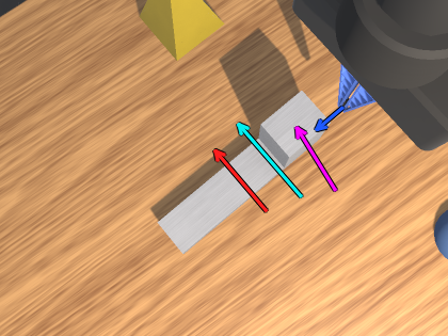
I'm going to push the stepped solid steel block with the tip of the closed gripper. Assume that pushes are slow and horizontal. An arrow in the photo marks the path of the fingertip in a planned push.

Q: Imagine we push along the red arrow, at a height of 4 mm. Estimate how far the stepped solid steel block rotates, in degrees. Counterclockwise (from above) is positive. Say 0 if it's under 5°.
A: -45
